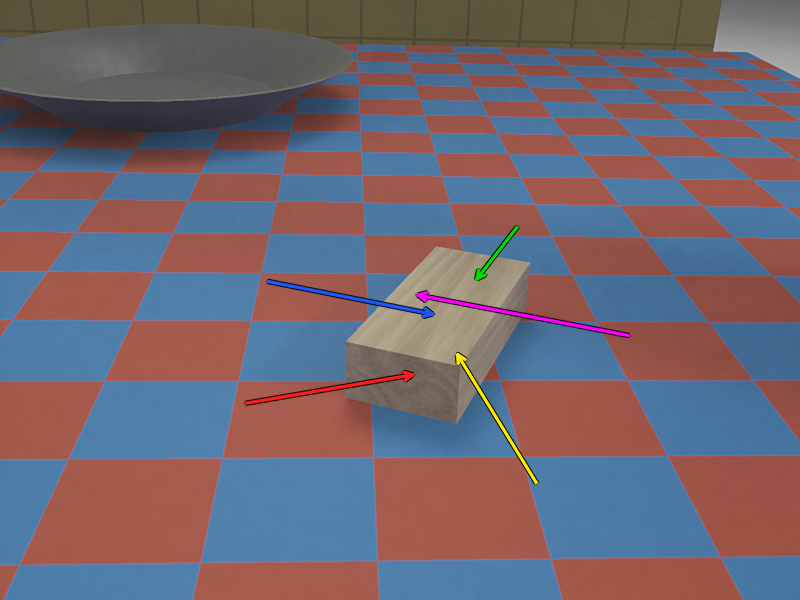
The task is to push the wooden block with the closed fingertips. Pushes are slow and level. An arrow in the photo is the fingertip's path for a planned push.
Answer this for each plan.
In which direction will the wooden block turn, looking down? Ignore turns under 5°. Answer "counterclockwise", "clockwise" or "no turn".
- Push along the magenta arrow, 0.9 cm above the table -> counterclockwise
